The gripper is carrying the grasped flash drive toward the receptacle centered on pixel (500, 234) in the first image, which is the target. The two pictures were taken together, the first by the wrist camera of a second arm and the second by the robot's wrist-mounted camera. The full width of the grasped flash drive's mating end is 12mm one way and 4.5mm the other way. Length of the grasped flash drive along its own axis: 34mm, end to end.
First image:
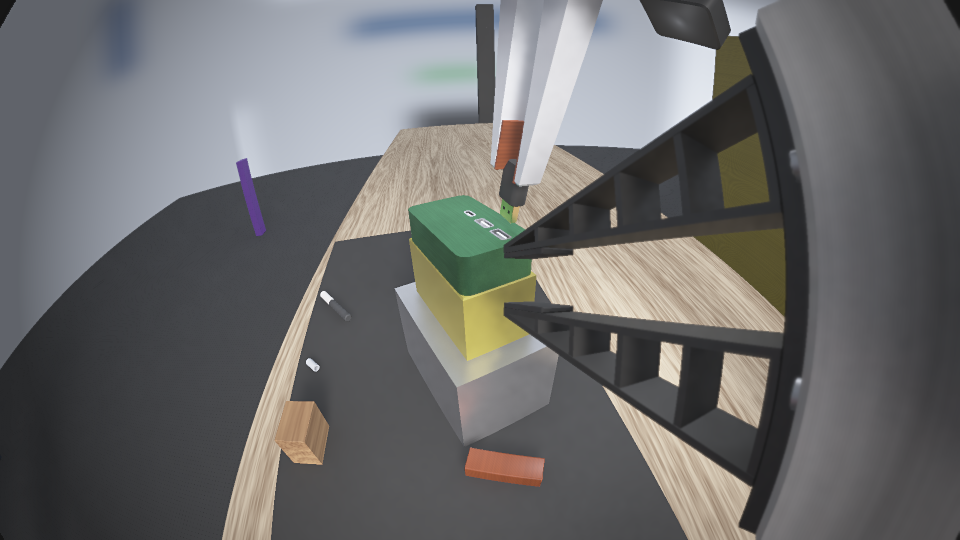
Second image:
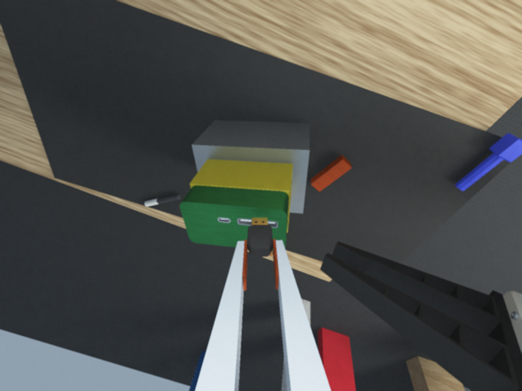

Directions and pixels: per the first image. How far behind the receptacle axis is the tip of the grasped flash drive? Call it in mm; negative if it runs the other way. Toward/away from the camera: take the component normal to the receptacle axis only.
10.1
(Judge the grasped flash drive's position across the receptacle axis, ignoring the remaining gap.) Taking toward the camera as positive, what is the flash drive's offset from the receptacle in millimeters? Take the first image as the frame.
-10.1 mm
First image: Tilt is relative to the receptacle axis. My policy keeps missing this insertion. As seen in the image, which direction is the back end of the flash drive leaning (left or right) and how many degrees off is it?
Right, 9 degrees
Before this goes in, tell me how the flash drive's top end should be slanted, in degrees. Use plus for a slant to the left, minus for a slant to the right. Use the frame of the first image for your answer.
+9°
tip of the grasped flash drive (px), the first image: [507, 218]
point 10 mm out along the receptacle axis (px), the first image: [500, 217]
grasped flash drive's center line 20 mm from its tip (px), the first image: [514, 187]
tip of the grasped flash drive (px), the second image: [259, 219]
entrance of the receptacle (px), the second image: [268, 224]
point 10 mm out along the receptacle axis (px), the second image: [267, 232]
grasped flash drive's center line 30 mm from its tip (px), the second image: [260, 247]
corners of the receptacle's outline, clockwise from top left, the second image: [261, 221], [276, 222], [276, 227], [261, 225]
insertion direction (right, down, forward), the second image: [0.15, -0.60, 0.78]
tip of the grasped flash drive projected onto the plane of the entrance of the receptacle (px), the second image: [260, 214]
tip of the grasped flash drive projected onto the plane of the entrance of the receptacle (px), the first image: [507, 226]
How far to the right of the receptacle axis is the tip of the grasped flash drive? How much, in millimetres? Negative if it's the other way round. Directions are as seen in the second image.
-7.7
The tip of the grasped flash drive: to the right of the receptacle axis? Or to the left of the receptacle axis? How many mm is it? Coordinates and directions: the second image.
left, 7.7 mm
